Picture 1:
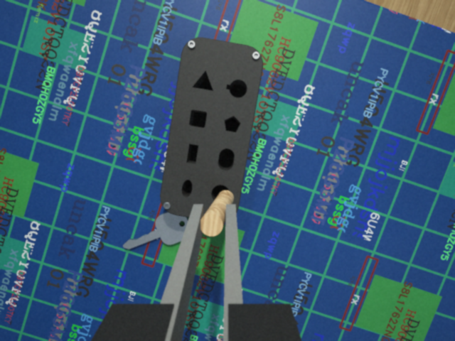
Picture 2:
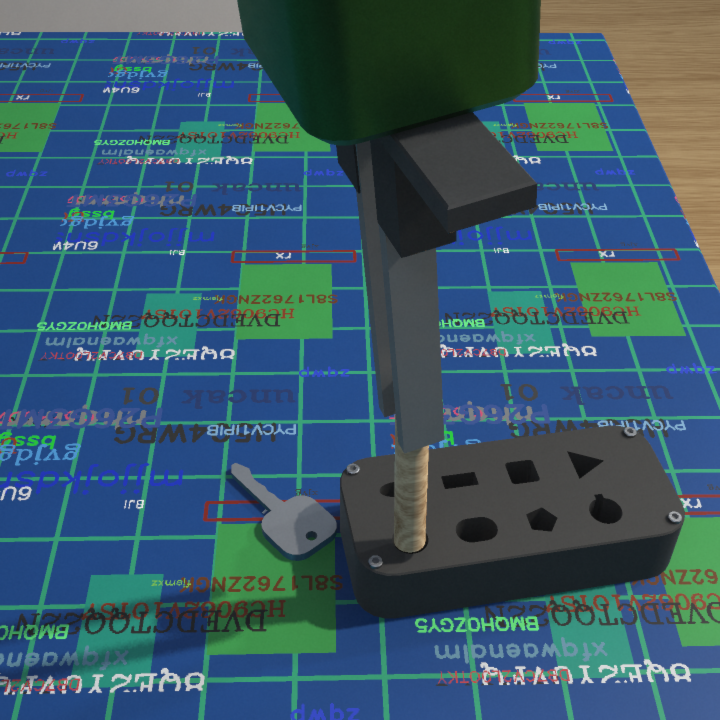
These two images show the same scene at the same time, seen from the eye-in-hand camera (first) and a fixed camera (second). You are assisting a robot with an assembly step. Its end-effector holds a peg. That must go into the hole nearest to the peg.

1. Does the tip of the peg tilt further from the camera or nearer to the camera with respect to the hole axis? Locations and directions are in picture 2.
nearer
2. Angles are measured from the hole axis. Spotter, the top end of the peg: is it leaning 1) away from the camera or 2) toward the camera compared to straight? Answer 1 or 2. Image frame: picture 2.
1
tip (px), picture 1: (225, 198)
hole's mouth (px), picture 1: (220, 194)
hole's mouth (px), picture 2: (410, 539)
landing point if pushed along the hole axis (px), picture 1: (225, 196)
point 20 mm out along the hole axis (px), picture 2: (413, 498)
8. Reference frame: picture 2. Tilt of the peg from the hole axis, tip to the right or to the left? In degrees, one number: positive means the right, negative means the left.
2
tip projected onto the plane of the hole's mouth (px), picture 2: (408, 548)
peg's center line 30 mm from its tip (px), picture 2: (411, 470)
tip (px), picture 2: (409, 540)
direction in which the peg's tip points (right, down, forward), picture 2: [0.01, 0.79, 0.61]
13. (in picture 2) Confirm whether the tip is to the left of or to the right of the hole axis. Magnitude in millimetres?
left, 0.2 mm
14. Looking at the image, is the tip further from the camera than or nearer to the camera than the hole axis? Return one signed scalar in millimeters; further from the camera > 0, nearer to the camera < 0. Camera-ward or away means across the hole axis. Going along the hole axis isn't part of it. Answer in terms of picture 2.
-3.8
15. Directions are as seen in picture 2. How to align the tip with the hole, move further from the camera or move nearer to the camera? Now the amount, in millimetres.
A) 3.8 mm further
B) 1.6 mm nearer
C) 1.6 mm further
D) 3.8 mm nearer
A
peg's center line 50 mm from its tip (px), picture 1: (215, 217)
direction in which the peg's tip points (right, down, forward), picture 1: [0.09, -0.09, 0.99]
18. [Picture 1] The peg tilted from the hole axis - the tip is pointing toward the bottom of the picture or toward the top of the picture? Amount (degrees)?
0°
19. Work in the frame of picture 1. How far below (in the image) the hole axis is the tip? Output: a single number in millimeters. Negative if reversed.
1.8
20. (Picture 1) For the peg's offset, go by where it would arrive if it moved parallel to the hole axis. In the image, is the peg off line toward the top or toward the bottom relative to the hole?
Toward the bottom
